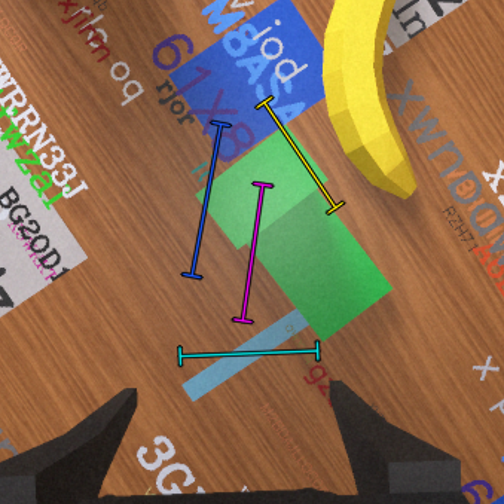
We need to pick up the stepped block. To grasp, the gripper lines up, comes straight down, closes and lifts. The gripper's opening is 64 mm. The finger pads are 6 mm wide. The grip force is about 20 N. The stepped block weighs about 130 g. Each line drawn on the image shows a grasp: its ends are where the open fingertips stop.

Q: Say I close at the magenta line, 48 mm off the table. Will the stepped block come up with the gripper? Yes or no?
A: No
